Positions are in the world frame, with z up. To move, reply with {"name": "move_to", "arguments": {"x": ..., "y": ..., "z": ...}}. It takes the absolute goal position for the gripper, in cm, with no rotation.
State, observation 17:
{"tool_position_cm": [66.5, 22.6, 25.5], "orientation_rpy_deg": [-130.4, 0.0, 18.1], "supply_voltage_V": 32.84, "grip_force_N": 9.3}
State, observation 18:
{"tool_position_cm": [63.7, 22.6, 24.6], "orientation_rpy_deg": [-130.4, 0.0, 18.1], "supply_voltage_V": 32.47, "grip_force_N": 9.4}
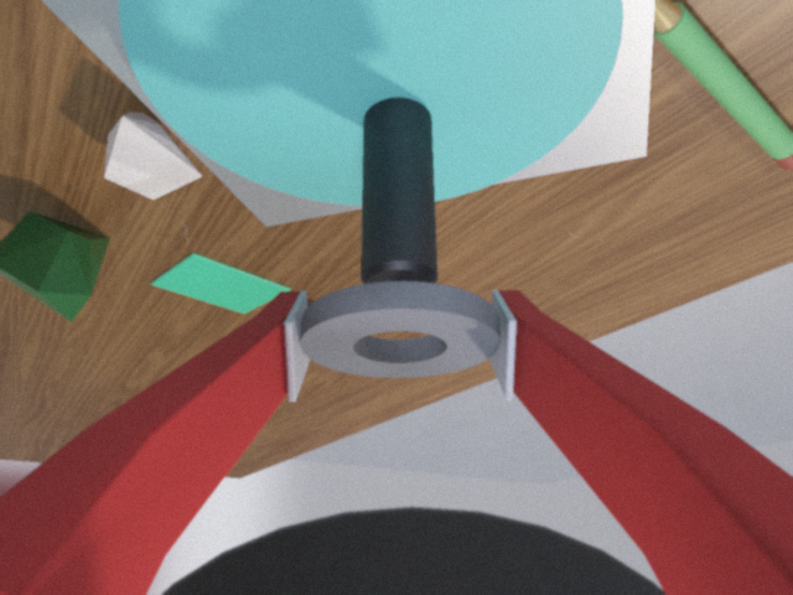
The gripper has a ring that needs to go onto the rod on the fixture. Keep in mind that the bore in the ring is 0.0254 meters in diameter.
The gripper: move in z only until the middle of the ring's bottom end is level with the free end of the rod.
{"name": "move_to", "arguments": {"x": 63.7, "y": 22.6, "z": 23.5}}

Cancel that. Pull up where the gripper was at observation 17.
[66.5, 22.6, 25.5]
